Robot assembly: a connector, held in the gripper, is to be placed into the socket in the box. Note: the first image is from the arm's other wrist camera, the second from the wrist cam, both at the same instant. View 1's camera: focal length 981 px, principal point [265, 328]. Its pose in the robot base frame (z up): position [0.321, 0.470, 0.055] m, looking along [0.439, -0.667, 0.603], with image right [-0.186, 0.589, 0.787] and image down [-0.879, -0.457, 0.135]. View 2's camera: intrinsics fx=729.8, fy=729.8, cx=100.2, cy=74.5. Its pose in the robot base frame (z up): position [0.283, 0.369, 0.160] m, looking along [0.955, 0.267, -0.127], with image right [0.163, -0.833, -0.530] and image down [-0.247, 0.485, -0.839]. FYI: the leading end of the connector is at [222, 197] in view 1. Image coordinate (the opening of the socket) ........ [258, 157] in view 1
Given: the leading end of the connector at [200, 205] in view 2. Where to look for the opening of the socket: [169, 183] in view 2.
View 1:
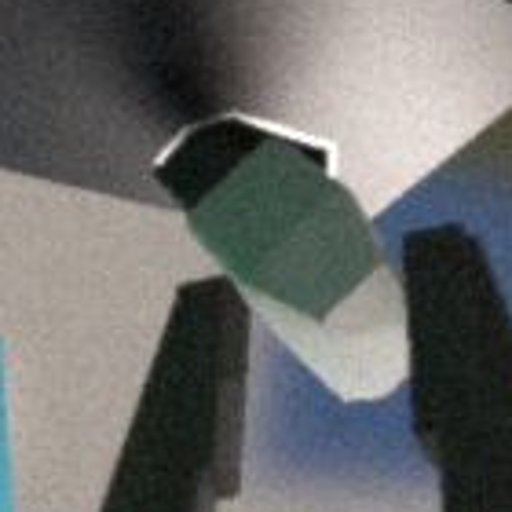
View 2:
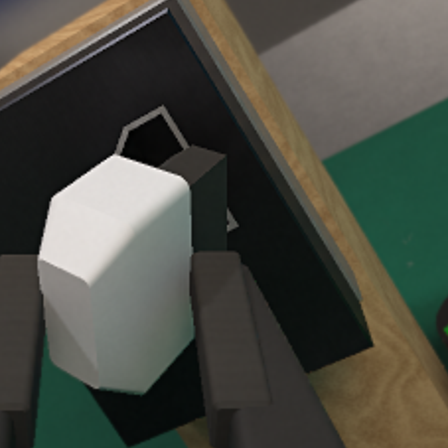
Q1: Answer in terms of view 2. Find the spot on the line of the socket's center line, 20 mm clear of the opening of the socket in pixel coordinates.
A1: [158, 241]
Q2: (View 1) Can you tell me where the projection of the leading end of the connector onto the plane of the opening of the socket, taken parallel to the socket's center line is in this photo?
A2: [216, 166]
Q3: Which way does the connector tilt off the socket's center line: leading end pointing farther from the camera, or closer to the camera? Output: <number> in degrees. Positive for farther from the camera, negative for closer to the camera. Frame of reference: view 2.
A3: -14
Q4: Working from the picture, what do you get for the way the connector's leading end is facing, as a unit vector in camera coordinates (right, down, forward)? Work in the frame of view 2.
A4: [0.62, -0.35, 0.70]
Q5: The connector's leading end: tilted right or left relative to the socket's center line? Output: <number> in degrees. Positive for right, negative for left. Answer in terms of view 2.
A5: 28
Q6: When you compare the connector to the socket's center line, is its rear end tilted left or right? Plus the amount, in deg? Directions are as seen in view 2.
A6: Left, 28°
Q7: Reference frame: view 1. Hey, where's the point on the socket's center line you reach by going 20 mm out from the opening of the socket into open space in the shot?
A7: [290, 297]
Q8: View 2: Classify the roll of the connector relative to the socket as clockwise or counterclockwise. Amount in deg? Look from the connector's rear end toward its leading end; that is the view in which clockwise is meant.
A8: Clockwise, 32°
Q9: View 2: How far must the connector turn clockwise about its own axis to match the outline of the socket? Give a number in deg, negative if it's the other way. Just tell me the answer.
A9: -32
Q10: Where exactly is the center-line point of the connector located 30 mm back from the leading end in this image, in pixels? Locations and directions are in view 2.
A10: [72, 320]
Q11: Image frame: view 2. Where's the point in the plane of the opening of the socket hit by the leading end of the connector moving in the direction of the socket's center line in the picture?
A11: [201, 193]
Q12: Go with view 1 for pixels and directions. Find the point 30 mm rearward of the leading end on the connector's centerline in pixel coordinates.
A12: [377, 330]
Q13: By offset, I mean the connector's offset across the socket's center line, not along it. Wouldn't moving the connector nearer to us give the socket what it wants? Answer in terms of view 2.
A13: Yes
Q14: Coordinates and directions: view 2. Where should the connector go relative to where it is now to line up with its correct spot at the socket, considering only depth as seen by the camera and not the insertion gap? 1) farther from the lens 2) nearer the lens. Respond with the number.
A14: 2
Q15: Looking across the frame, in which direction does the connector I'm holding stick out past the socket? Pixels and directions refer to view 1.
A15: To the left.
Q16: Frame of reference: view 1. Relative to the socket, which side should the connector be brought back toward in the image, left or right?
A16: Right
